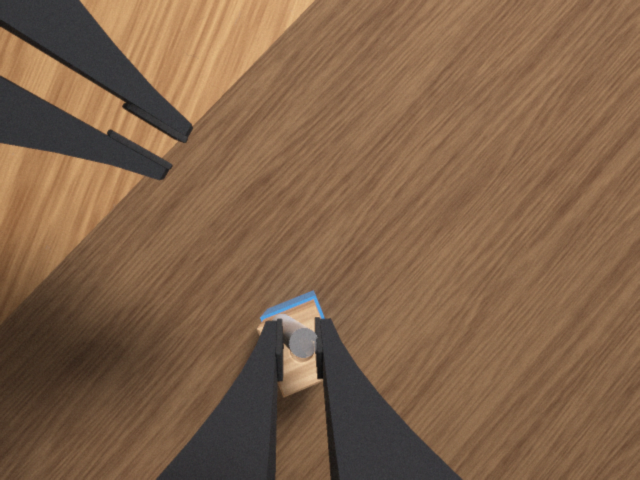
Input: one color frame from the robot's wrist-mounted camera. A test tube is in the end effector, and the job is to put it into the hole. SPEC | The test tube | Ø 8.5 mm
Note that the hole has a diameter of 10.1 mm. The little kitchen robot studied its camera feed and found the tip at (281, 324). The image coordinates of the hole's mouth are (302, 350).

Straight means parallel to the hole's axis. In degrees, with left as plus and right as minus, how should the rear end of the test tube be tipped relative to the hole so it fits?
+12°
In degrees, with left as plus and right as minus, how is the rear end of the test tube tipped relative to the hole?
-12°
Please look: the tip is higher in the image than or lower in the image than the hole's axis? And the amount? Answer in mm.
higher, 12 mm
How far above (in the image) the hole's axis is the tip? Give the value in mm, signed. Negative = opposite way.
+12
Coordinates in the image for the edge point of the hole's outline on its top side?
(302, 337)
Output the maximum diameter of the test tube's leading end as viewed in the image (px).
20 px
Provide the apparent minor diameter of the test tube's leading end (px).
19 px
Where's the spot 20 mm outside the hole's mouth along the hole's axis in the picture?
(301, 362)
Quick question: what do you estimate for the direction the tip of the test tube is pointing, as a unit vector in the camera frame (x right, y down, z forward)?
[-0.24, 0.08, 0.97]
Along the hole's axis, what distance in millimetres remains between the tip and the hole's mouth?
Hard to tell when looking along the axis: about 7 to 25 mm. A look from the side would help.
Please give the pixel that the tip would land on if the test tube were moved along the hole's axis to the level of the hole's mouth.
(283, 321)
